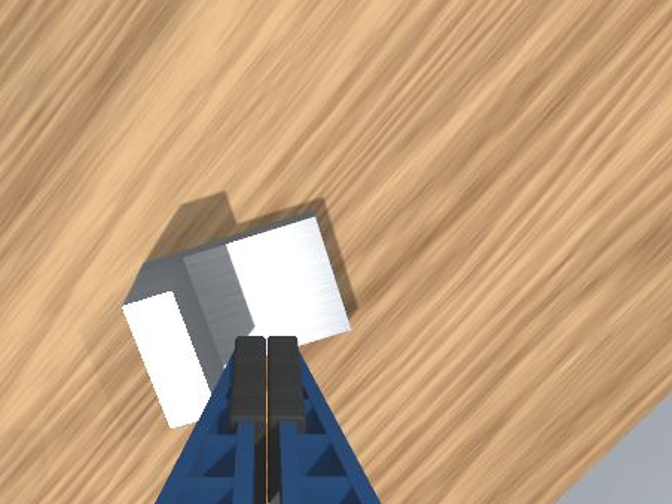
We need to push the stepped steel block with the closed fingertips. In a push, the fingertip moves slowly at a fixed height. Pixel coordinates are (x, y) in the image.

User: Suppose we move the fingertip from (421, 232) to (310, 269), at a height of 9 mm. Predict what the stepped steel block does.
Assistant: It slides along with almost no turn.
